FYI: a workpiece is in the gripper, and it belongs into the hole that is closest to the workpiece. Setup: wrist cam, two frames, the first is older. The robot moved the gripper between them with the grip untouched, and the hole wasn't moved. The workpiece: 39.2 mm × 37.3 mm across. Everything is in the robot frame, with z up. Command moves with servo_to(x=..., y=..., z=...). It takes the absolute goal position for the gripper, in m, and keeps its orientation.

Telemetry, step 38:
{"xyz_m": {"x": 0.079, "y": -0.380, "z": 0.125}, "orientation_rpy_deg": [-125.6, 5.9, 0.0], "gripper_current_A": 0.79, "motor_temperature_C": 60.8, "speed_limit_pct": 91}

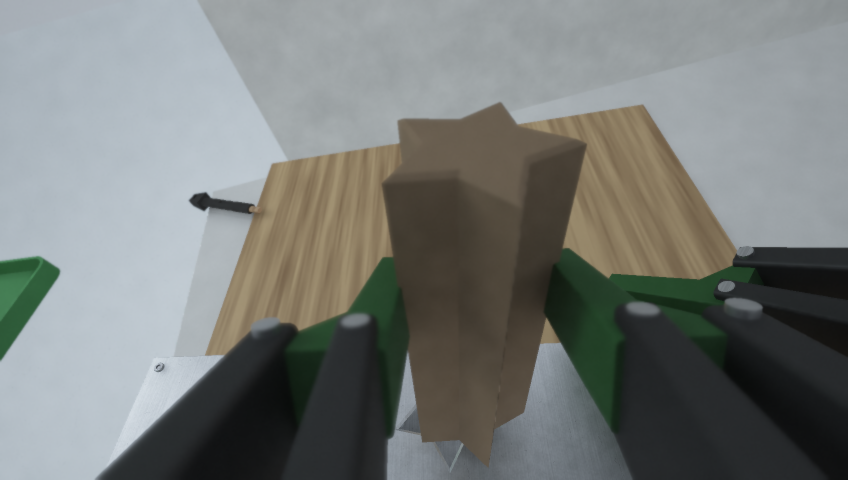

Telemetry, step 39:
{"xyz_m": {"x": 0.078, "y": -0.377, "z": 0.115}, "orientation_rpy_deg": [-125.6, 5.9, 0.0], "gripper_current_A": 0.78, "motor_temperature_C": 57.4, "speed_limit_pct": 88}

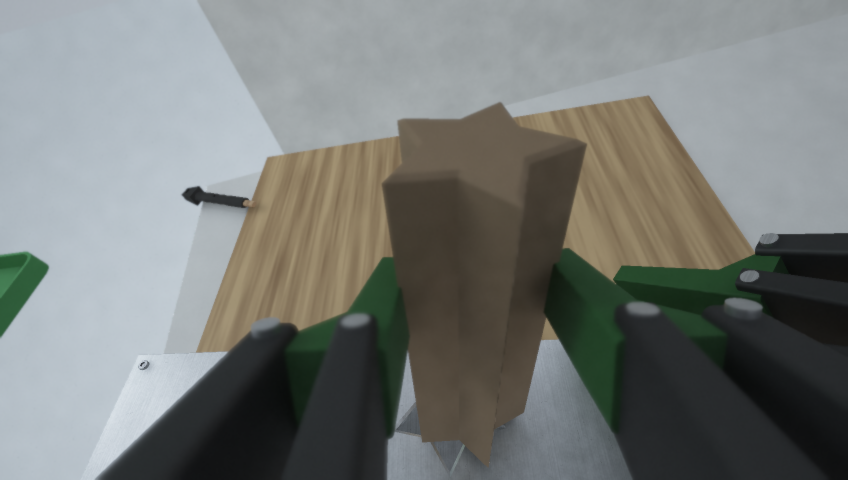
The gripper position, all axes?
{"x": 0.078, "y": -0.377, "z": 0.115}
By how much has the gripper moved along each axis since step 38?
{"x": -0.001, "y": 0.003, "z": -0.010}
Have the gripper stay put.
servo_to(x=0.078, y=-0.377, z=0.115)
